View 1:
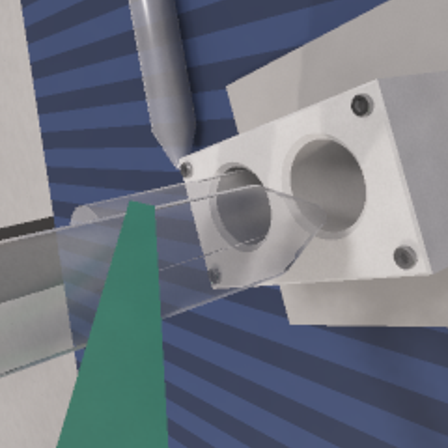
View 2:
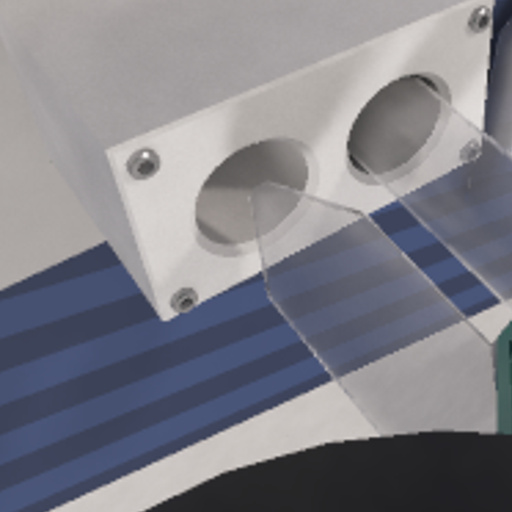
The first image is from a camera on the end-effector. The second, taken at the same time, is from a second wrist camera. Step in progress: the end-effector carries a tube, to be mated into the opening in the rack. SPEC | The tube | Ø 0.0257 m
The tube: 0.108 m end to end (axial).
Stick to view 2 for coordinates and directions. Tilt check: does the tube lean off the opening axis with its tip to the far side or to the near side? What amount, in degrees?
Near side, 1 degree

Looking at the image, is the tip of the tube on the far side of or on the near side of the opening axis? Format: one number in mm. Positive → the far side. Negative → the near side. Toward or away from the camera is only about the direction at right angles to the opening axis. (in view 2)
-7.6

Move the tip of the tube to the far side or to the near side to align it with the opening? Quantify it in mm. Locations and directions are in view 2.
Far side, 7.6 mm
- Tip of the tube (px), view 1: (318,215)
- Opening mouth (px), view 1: (321,187)
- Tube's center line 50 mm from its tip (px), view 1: (181,254)
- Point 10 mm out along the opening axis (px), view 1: (299,193)
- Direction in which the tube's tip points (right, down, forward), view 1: [0.80, -0.16, 0.59]
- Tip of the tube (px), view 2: (262,193)
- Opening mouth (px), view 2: (258,199)
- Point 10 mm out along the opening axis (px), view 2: (281,225)
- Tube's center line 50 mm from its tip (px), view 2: (402,350)
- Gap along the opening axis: 6.2 mm
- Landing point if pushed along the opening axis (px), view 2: (248,177)
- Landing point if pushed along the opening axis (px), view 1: (331,210)

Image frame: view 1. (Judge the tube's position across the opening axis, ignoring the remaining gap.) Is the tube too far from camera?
No

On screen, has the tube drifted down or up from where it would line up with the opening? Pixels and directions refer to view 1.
Down

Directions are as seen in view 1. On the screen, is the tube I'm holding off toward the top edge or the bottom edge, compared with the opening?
bottom
